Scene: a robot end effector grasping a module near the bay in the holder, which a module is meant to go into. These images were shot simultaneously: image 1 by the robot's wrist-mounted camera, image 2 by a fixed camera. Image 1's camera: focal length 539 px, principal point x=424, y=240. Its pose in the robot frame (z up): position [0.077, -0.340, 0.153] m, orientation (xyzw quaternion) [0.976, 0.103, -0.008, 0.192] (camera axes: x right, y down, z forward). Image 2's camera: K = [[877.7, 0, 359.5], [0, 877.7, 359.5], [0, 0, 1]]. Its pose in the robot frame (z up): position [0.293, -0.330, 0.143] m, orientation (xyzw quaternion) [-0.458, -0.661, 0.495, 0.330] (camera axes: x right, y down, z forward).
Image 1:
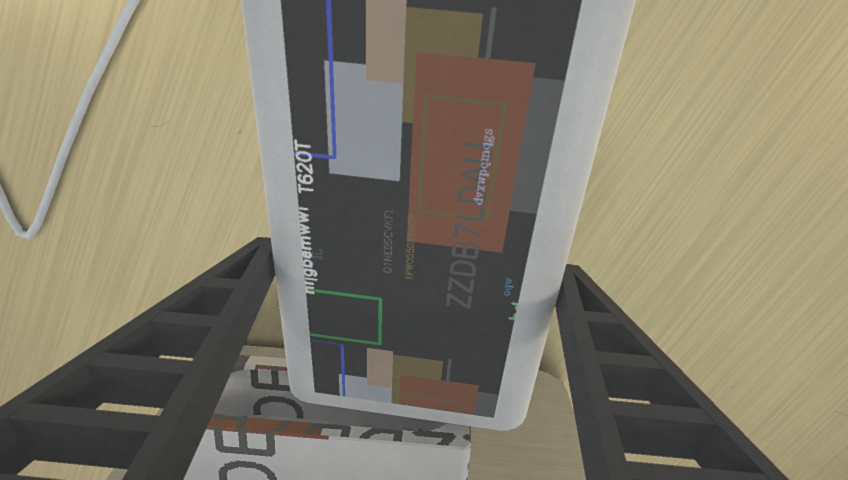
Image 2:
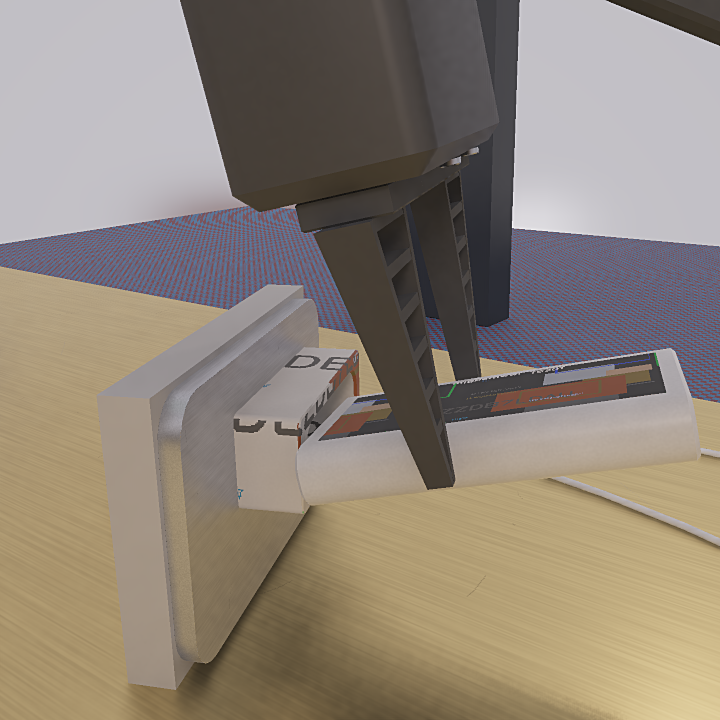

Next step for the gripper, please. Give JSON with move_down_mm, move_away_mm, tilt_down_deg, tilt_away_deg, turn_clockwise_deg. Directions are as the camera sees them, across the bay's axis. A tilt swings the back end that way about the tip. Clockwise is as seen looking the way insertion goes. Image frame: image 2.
{"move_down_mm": -6.9, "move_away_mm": 17.5, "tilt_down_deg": 11, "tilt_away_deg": 6, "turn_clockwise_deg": -3}
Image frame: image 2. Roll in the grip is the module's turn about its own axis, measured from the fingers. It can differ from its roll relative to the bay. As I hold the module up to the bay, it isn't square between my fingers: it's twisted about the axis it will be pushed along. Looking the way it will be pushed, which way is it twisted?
Clockwise
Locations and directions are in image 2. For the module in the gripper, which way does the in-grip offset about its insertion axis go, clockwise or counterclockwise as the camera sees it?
clockwise
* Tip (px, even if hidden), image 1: x=407, y=391
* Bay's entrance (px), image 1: x=330, y=395
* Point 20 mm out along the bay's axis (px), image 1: x=329, y=324
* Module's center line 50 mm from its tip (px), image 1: x=418, y=215
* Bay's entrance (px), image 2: x=334, y=423
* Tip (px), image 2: x=328, y=447
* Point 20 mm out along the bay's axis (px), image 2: x=399, y=428
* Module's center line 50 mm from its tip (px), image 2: x=505, y=423
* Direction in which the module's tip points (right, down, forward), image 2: [-0.94, 0.16, 0.30]
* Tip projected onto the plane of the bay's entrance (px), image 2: x=317, y=446
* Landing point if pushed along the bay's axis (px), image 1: x=407, y=402
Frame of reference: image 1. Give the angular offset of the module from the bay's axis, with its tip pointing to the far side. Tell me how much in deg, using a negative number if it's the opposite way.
+12.8
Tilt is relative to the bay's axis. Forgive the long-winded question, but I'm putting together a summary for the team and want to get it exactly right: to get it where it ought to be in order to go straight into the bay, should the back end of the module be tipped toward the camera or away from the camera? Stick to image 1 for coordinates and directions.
Away
